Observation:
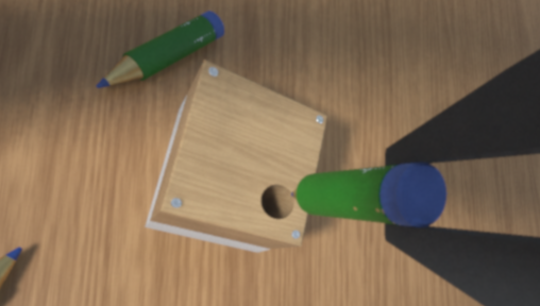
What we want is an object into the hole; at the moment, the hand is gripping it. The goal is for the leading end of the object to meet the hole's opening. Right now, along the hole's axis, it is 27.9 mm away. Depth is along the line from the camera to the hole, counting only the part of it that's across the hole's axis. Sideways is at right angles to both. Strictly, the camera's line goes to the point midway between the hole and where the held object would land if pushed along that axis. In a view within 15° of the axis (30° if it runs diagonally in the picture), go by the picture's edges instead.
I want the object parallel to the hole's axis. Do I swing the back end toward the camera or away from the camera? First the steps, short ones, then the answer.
If it were straight, the object would be seen about 26° from end-on
It's seen about 22° from end-on
Its back end leans 26 - 22 = 4° toward the camera, so its leading end points away from the camera
=> away
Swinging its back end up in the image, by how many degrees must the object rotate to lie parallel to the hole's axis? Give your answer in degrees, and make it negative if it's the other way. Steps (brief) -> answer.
Leading end at (292, 194)
50 mm back along its center line: (342, 194)
If it were straight, that would be at (346, 174)
The difference has a component of 17.4 px down in the image
At about 2.65 px/mm, that's 17.4 / 2.65 = 6.6 mm
Its back end leans asin(6.6 / 50) = 8° that way, so its leading end points up in the image
=> 8
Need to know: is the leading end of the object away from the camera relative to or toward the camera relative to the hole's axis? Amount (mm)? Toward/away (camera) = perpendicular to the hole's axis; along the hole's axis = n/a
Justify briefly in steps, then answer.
Leading end at (292, 194), hole at (277, 201)
Gap along the axis ≈ 27.9 mm
Pushed straight in, it lands at (272, 201)
Its miss has a component of 5.5 px toward the camera
Scale that way ≈ 1.7 px/mm
Offset = 5.5 / 1.7 = 3.2 mm
=> 3.2 mm toward
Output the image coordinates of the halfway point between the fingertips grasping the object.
(390, 194)
